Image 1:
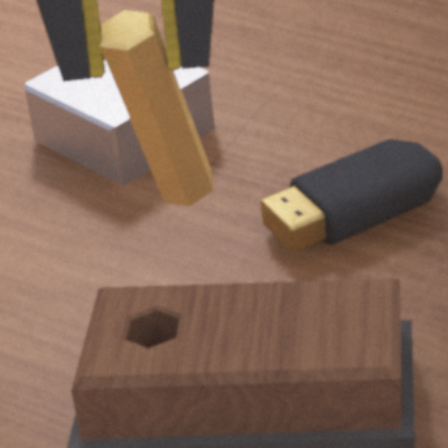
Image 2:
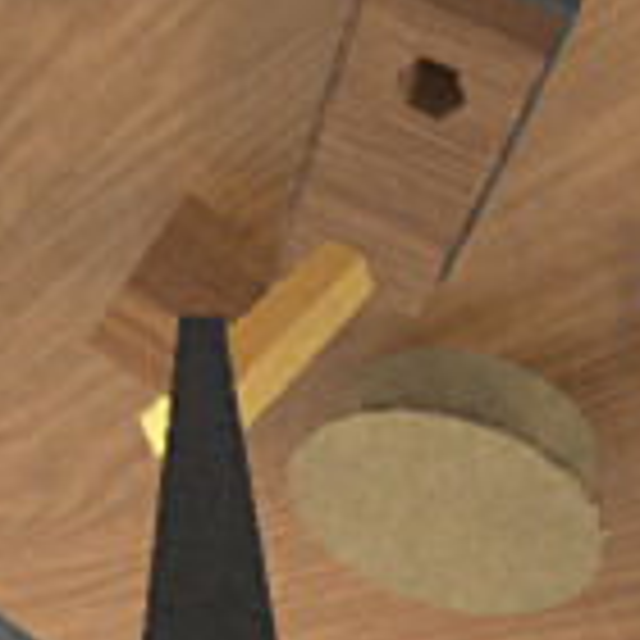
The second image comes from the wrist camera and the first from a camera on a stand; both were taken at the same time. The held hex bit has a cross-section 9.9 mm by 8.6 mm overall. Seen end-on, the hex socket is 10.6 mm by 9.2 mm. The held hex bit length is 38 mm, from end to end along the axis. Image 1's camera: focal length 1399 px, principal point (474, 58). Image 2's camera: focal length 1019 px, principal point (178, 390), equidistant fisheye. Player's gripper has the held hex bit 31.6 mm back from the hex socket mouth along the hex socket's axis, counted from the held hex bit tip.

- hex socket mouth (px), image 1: (152, 326)
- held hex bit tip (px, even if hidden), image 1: (189, 188)
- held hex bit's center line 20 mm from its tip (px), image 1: (156, 107)
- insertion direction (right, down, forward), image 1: [0.00, 0.86, 0.51]
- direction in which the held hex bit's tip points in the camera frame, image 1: [0.13, 0.73, 0.67]
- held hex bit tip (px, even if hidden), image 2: (340, 272)
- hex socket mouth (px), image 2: (429, 89)
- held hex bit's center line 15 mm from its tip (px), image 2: (283, 330)
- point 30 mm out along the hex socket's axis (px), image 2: (369, 212)
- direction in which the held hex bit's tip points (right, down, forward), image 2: [0.56, -0.53, 0.64]
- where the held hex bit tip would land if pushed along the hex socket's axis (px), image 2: (406, 139)
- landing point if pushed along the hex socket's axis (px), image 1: (206, 326)

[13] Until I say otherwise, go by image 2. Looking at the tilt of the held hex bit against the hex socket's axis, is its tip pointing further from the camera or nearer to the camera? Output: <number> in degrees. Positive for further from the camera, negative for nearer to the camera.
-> 8

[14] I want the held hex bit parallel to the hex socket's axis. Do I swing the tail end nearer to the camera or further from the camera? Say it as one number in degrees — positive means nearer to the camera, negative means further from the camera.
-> -8

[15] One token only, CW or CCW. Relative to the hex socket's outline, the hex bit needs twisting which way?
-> CW

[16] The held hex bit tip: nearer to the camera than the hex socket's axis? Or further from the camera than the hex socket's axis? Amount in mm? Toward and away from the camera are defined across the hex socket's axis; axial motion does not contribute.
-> 9.9 mm further

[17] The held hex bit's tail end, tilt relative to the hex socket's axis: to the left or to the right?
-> left

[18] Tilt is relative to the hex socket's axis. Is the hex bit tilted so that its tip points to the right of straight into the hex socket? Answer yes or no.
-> yes
